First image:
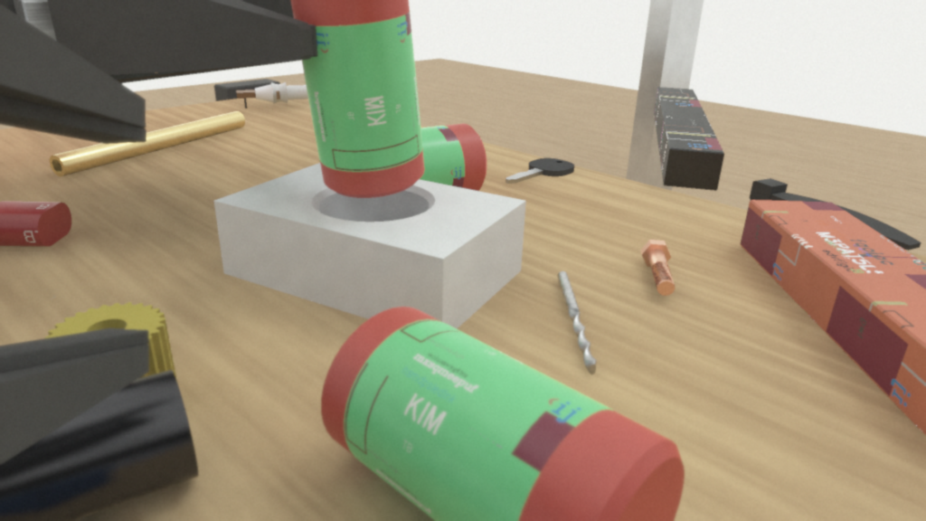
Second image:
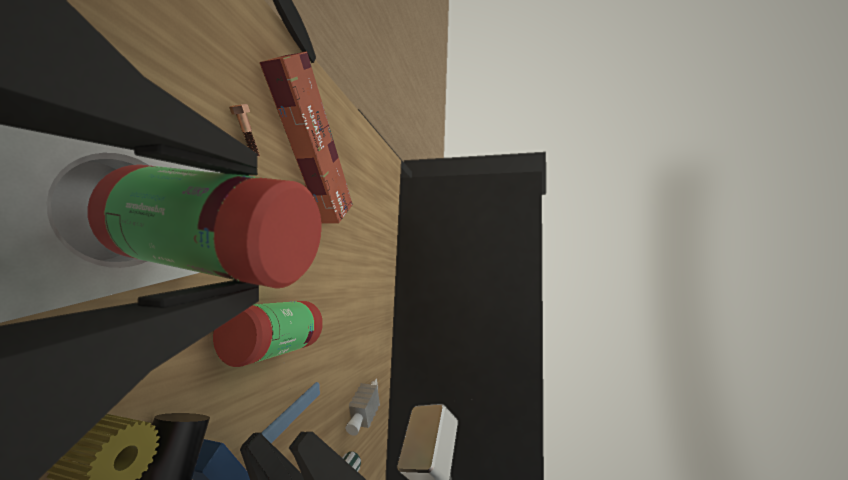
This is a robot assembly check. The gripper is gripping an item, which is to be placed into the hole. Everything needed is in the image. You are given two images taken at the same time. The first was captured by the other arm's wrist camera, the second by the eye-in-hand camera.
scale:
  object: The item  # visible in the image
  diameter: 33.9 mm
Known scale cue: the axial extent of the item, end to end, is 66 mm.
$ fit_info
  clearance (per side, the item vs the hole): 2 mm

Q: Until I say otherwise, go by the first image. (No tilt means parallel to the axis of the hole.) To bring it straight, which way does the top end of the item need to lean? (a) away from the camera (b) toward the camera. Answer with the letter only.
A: a
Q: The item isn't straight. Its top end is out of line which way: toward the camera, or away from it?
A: toward
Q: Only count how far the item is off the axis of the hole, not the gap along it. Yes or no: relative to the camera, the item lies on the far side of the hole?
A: No
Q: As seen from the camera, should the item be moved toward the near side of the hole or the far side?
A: far
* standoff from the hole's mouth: 8 mm
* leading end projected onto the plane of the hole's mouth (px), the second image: (126, 211)
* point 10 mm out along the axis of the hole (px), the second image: (143, 210)
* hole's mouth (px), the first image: (374, 199)
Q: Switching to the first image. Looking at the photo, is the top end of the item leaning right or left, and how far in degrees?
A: Left, 6°
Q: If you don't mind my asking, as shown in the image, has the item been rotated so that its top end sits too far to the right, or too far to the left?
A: Its top end sits 6° too far to the left.
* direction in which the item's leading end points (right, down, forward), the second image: [-0.95, -0.14, 0.27]
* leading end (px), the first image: (374, 179)
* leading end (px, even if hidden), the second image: (141, 211)
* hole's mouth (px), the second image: (123, 211)
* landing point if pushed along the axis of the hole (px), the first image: (375, 200)
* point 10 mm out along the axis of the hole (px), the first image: (373, 171)
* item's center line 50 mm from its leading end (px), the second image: (252, 229)
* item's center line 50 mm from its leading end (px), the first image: (353, 24)
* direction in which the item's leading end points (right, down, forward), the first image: [0.05, 0.86, 0.51]
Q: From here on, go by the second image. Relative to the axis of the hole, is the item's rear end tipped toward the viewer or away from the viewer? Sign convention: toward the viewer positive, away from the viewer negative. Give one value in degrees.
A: 1
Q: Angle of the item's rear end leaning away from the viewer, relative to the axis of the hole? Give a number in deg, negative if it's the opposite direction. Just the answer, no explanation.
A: -1
